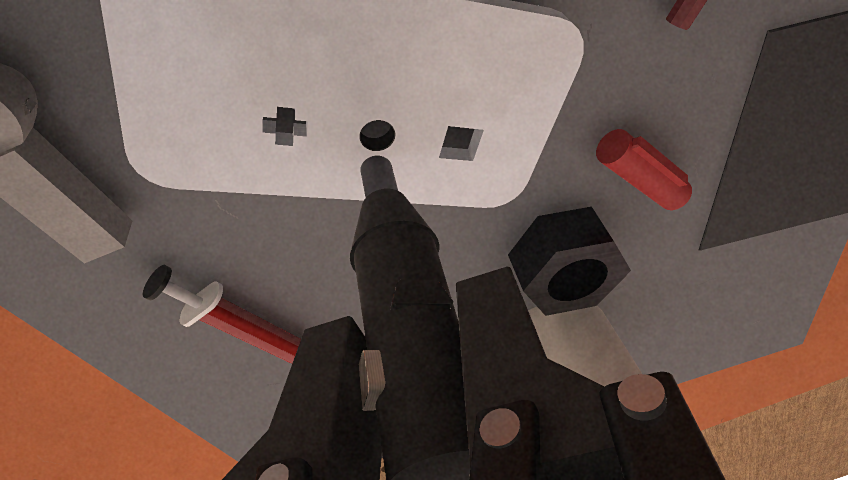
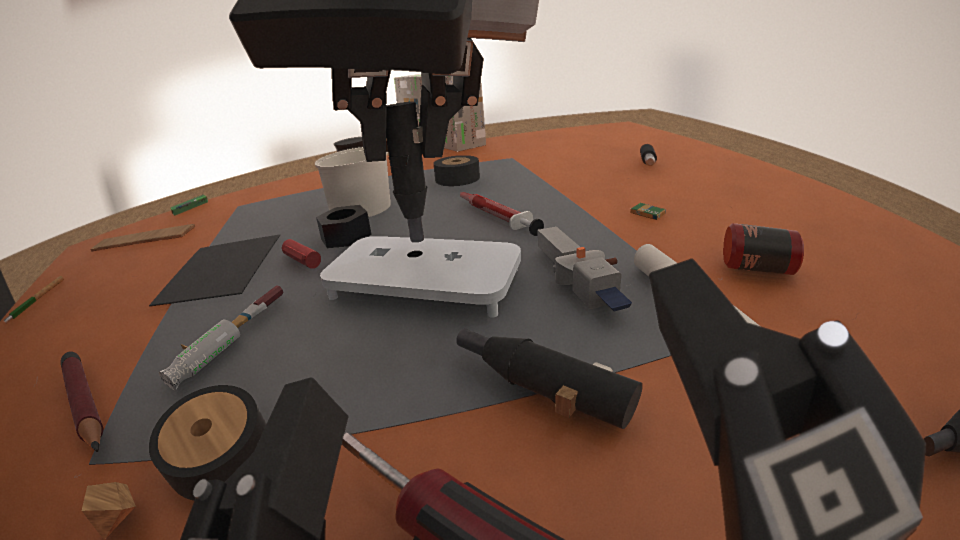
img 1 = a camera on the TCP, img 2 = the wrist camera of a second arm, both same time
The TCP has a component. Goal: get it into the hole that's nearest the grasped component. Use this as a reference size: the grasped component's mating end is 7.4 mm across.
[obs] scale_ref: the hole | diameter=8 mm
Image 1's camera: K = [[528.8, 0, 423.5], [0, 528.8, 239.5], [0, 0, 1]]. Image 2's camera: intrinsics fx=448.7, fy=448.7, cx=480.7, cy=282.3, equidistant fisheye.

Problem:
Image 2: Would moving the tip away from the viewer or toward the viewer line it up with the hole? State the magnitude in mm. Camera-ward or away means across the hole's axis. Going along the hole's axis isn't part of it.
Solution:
Toward, 4.4 mm
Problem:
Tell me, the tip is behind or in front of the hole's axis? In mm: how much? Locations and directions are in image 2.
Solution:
Behind, 4.4 mm
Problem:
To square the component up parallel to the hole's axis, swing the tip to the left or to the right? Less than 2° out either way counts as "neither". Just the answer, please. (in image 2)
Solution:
neither
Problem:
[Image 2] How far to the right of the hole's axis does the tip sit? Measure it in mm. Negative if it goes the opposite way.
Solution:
2.5
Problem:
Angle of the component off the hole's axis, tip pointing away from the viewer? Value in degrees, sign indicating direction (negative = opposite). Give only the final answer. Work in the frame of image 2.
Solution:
-1
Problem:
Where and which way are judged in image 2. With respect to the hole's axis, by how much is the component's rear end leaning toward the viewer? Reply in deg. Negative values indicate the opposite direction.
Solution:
-1
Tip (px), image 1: [376, 167]
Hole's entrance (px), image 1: [377, 135]
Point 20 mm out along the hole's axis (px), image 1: [389, 188]
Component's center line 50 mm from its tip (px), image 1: [416, 348]
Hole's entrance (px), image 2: [414, 254]
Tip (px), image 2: [417, 239]
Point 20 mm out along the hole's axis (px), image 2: [409, 218]
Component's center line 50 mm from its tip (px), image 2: [404, 146]
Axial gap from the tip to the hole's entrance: 5.8 mm
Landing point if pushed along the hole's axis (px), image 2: [418, 249]
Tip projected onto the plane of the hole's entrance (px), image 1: [373, 153]
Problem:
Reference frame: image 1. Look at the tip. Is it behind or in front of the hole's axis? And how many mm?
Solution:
Behind, 4.6 mm
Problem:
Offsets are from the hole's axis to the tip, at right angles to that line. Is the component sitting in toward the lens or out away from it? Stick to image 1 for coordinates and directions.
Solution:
out
